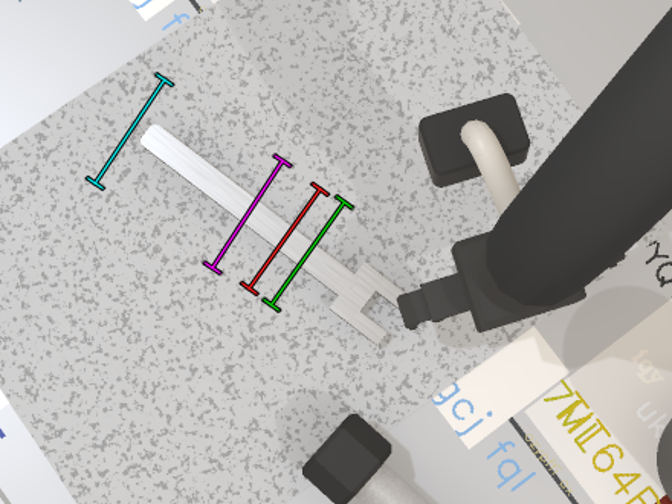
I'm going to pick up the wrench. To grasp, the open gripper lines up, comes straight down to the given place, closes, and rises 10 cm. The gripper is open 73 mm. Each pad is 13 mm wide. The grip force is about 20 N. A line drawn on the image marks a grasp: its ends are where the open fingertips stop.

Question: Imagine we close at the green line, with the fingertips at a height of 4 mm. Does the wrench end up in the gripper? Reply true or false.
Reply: true
